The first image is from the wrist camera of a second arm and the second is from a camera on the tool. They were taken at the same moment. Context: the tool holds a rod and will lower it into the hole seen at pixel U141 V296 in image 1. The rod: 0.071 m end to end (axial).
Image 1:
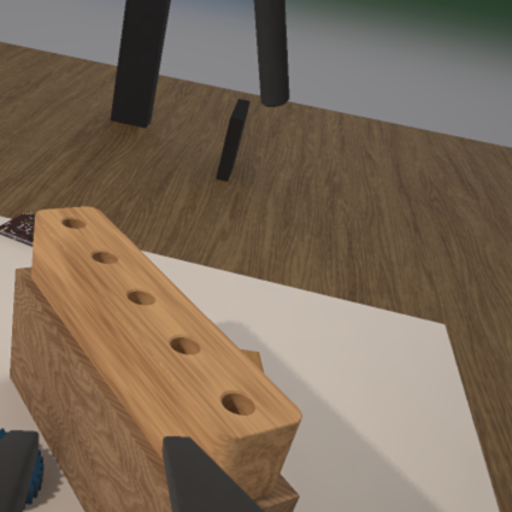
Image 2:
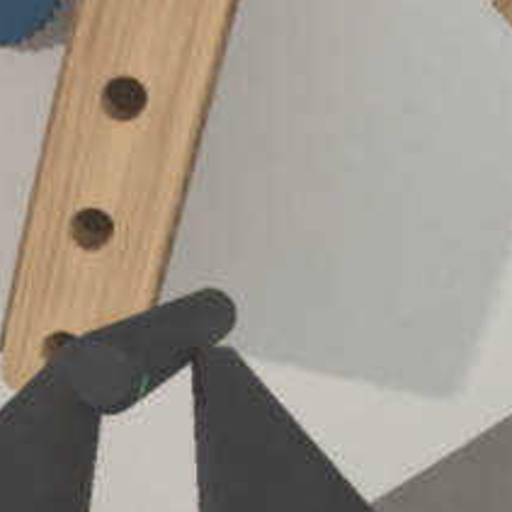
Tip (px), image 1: (275, 104)
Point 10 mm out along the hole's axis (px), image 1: (145, 276)
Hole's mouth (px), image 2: (124, 99)
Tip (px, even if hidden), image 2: (211, 314)
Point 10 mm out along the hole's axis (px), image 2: (122, 104)
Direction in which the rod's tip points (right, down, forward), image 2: [0.21, -0.01, 0.98]
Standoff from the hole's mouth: 87.1 mm
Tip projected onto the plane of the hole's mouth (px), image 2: (196, 202)
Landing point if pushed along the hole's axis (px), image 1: (218, 315)
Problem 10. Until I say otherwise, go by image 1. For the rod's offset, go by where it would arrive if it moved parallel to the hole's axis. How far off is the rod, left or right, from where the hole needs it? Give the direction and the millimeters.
33.3 mm right
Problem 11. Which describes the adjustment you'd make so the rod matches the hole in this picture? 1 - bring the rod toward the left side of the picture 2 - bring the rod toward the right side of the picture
1
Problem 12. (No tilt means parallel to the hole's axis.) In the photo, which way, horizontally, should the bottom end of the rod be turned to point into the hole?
Left
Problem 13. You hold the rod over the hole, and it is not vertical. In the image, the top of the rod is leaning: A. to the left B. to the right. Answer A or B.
A
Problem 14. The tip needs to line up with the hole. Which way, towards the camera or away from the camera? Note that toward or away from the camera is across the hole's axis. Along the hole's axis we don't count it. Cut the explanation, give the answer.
Away
